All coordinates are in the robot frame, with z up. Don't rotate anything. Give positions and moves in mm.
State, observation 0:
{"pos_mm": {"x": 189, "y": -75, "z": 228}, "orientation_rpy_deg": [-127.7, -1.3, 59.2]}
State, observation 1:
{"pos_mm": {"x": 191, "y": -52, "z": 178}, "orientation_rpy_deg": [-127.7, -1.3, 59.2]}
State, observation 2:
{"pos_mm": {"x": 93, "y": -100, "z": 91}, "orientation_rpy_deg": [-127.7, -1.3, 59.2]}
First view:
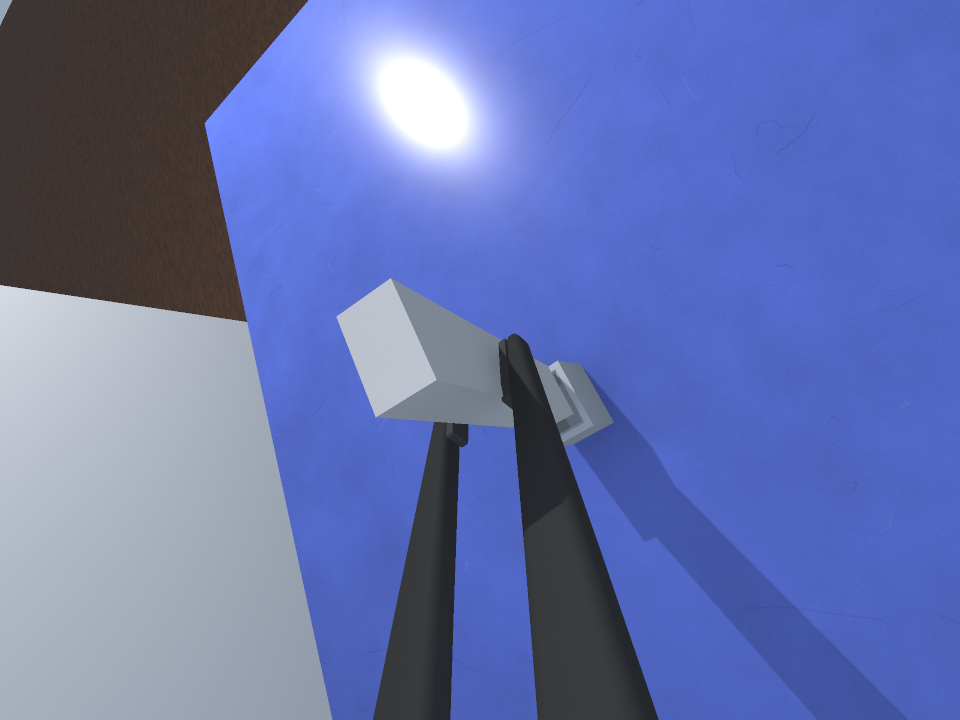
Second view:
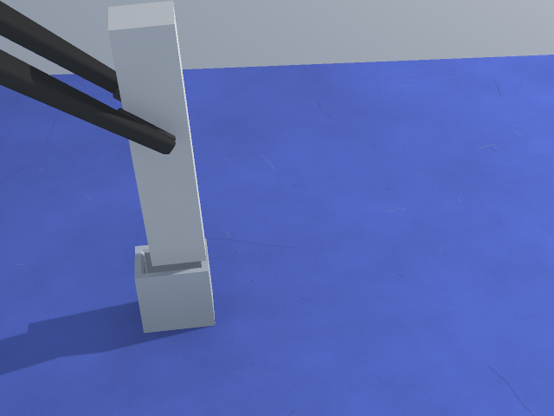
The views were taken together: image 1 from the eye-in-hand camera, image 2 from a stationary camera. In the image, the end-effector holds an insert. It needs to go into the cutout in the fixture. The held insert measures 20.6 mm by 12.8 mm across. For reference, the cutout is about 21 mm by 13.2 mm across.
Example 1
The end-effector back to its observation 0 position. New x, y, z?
{"x": 189, "y": -75, "z": 228}
